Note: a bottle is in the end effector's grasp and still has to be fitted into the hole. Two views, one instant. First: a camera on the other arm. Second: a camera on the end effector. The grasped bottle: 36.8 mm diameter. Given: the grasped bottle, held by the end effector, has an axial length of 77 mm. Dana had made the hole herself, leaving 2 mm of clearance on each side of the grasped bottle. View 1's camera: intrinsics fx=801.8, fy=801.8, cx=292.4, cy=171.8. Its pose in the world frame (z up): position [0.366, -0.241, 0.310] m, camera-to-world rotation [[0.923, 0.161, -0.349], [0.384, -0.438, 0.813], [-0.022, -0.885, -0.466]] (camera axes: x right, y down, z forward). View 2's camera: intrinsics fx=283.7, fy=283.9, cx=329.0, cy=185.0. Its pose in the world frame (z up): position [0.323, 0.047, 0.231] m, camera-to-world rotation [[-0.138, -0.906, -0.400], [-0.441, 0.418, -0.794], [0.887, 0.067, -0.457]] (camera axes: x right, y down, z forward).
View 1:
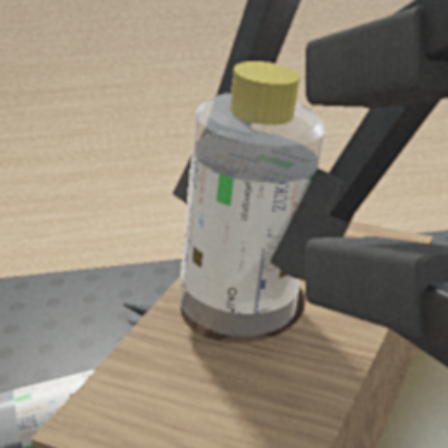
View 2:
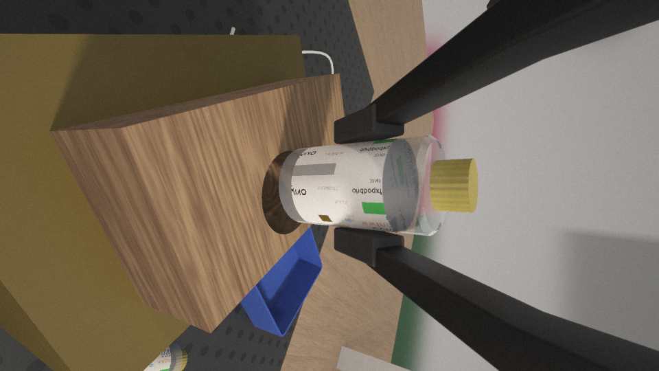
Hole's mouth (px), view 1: [243, 302]
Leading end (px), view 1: [237, 304]
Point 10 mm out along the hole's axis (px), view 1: [241, 277]
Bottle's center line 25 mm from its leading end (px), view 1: [246, 236]
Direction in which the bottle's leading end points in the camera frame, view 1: [-0.14, 0.90, 0.41]
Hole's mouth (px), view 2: [289, 192]
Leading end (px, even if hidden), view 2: [302, 185]
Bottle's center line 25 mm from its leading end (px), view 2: [344, 185]
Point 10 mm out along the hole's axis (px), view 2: [307, 194]
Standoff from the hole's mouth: 3.9 mm
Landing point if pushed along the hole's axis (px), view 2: [296, 184]
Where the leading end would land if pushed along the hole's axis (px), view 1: [237, 314]
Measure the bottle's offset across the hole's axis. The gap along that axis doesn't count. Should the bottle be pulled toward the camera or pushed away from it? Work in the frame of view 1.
pushed
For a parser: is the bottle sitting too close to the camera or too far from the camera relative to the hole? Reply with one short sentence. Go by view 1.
It is too close to the camera.
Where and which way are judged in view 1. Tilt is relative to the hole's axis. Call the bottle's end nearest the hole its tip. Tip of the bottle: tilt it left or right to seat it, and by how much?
Right by 9°
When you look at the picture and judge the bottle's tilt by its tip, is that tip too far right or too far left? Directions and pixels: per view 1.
The tip is too far left.
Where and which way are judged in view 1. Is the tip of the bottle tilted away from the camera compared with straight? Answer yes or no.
no
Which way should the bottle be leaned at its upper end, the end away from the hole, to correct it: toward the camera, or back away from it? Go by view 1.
Toward the camera
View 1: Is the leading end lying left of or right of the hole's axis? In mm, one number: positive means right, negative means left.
-2.0
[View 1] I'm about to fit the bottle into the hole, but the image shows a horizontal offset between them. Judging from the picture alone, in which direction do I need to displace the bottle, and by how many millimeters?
Right, 2.0 mm.
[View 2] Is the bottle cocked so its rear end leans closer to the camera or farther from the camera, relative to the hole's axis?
Closer
